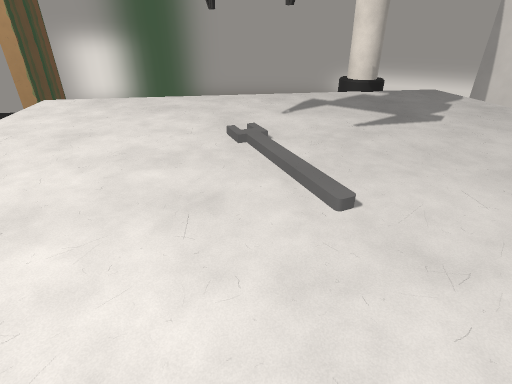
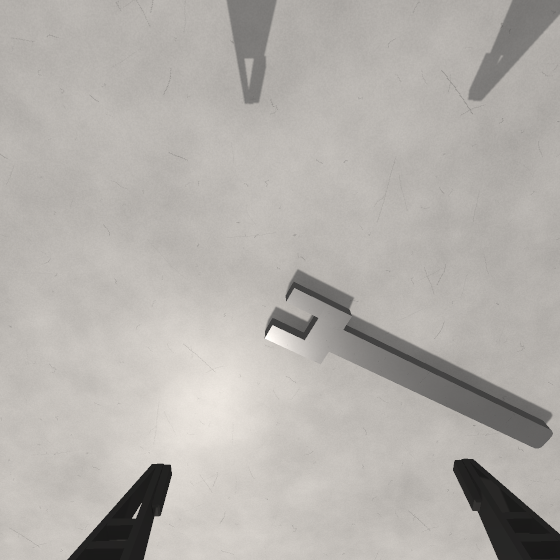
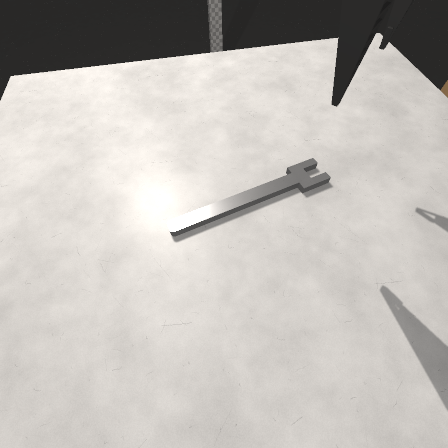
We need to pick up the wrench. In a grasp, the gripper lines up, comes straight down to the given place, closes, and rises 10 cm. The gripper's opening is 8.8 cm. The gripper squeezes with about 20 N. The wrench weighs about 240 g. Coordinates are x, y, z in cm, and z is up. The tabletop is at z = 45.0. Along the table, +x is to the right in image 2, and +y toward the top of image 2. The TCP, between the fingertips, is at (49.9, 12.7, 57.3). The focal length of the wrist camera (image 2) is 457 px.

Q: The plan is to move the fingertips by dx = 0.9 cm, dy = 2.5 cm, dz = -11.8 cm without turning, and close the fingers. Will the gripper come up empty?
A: Yes

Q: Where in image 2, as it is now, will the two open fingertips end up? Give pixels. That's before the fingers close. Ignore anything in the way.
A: (231, 266) and (396, 264)

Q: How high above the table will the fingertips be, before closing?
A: 0.6 cm

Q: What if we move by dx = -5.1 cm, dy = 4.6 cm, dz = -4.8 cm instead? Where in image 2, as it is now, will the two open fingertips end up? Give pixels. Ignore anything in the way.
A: (50, 277) and (286, 273)

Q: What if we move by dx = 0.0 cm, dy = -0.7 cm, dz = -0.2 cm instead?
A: (175, 481) and (447, 476)

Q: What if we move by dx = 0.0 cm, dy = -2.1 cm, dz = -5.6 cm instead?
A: (202, 411) and (401, 408)

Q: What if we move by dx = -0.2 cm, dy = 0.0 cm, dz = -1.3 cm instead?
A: (172, 439) and (431, 435)

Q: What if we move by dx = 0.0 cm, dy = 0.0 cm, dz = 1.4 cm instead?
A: (161, 505) and (470, 500)

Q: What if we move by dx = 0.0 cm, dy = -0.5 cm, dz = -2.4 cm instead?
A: (186, 429) and (427, 425)

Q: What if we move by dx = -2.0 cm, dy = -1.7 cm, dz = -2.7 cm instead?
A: (138, 451) and (370, 447)

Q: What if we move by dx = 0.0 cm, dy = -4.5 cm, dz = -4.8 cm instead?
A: (203, 465) and (399, 462)
